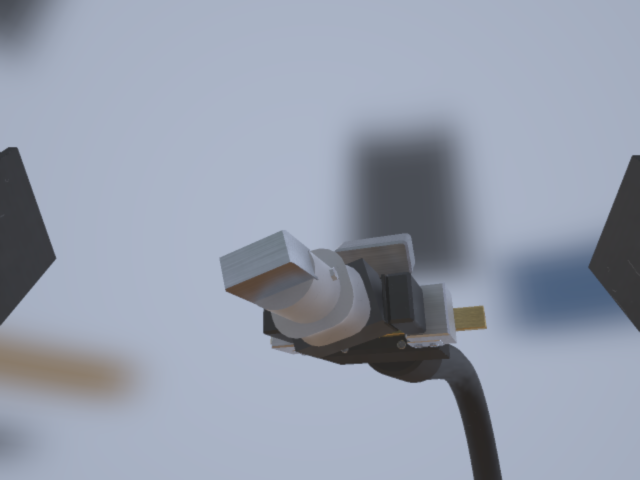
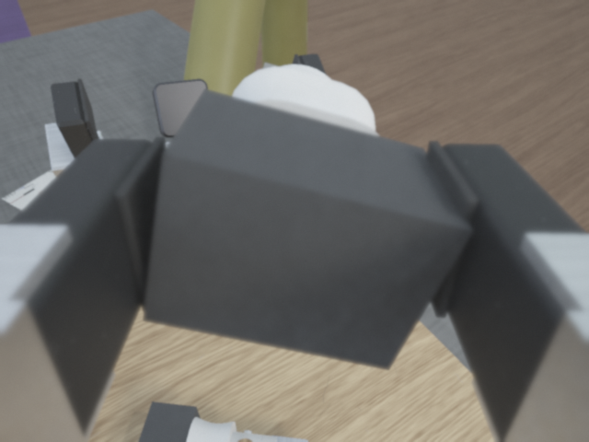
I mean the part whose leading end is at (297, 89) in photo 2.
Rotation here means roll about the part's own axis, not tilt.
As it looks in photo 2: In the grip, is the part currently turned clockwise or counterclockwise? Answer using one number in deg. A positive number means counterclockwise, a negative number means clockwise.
-15

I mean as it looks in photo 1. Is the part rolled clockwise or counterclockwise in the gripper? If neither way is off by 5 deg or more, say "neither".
counterclockwise

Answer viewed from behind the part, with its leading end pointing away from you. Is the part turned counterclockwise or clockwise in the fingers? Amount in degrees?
15 deg clockwise

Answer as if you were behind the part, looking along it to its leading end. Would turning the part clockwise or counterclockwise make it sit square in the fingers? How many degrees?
15 deg counterclockwise
